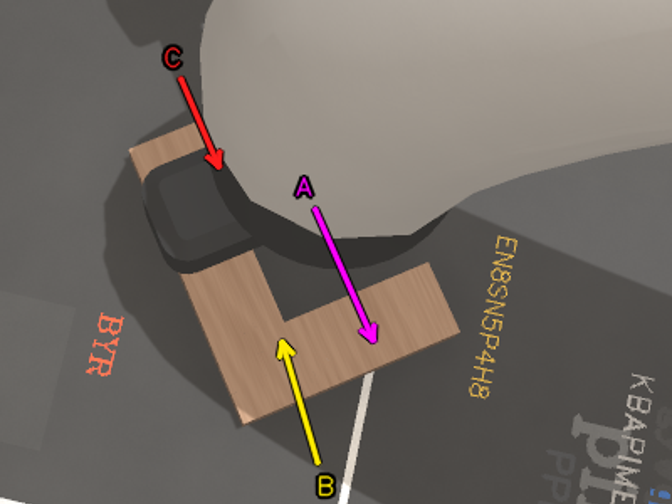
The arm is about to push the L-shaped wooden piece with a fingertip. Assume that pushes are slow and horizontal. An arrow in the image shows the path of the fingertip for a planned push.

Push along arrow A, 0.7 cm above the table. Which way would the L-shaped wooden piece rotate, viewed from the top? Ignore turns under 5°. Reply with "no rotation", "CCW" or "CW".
CW
